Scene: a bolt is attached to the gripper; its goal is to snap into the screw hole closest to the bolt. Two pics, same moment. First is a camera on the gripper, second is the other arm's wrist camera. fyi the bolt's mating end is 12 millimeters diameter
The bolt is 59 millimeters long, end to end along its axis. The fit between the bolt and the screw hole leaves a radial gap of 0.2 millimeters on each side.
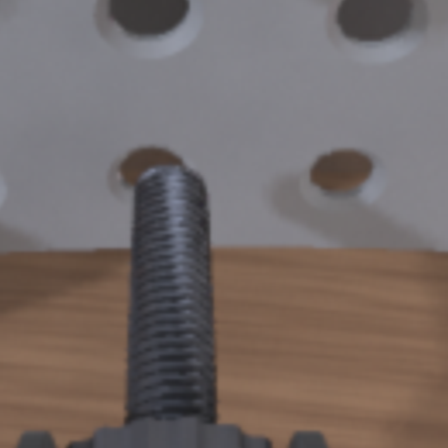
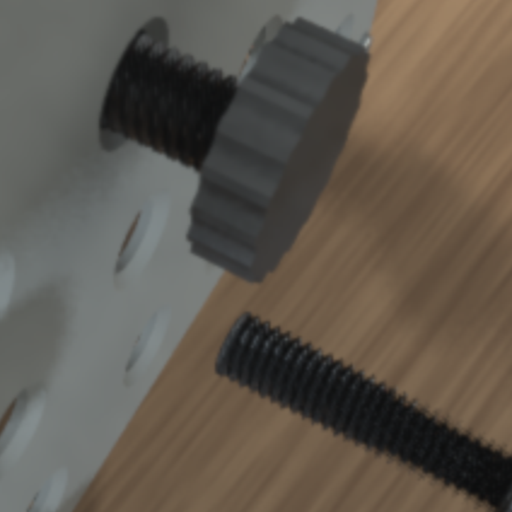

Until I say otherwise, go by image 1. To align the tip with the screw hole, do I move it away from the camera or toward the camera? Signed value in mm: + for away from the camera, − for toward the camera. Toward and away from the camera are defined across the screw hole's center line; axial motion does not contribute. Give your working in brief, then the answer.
Image 1: tip at (170, 190), screw hole at (152, 179)
Image 2: tip at (231, 342), screw hole at (147, 345)
Let g be the gap along the axis, d the offset away from image 1's camera, and s the offset to the right in image 1
s ≈ 3.0 mm
In image 1 it looks 1.8 mm out along the axis: 0.68 g + 0.74 d - 0.01 s = 1.8
In image 2 it looks 11.9 mm out along the axis: 0.97 g + 0.22 d + 0.09 s = 11.9
Solving: g = 14.4 mm, d = -10.8 mm
=> 10.8

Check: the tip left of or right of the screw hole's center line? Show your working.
Tip at (170, 190), screw hole at (152, 179)
Gap along the axis ≈ 14.4 mm
Pushed straight in, it lands at (169, 133)
Its miss has a component of 17.2 px right
Scale that way ≈ 5.74 px/mm
Offset = 17.2 / 5.74 = 3.0 mm
=> right

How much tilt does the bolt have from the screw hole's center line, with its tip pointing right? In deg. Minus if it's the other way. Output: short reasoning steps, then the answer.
Tip at (170, 190)
30 mm back along its center line: (171, 340)
If it were straight, that would be at (174, 344)
The difference has a component of 3.7 px left
At about 7.44 px/mm, that's 3.7 / 7.44 = 0.5 mm
Its rear end leans asin(0.5 / 30) = 1° that way, so its tip points right
=> 1
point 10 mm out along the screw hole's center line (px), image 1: (152, 218)
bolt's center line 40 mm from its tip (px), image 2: (451, 456)
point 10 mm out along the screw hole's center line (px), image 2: (197, 371)
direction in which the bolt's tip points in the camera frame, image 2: [-0.86, -0.48, 0.19]
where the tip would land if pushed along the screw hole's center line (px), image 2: (155, 302)
